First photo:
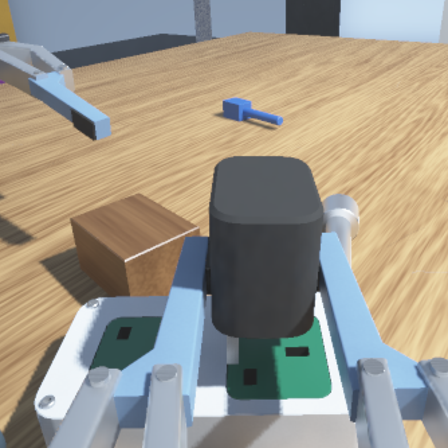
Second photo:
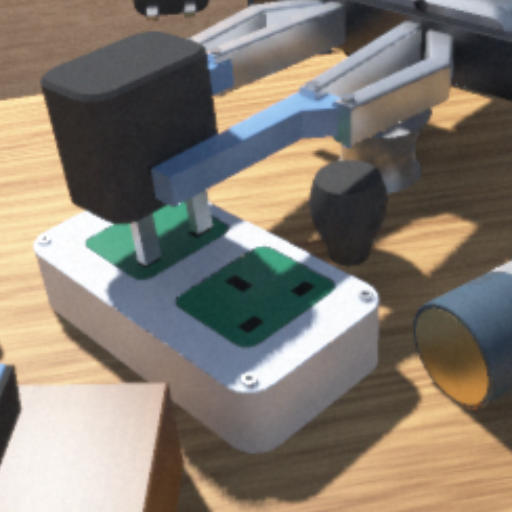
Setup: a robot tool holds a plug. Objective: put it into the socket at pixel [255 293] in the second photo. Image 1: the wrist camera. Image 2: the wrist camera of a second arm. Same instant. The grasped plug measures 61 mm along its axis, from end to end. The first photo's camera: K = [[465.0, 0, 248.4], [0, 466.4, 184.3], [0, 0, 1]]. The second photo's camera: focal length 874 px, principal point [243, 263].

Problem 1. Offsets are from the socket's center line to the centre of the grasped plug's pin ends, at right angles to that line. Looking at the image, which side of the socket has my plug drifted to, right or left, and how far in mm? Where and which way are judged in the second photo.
Left, 28.0 mm
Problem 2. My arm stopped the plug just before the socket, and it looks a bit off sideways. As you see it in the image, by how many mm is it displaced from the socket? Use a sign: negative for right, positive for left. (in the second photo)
+28.0 mm
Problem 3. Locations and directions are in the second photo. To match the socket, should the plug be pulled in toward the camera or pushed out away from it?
Pulled in
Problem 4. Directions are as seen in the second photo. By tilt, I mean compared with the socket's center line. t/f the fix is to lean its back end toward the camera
true
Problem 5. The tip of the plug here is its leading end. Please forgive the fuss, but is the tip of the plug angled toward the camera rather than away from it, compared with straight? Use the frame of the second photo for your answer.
Yes
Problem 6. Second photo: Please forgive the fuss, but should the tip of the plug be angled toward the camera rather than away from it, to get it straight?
No
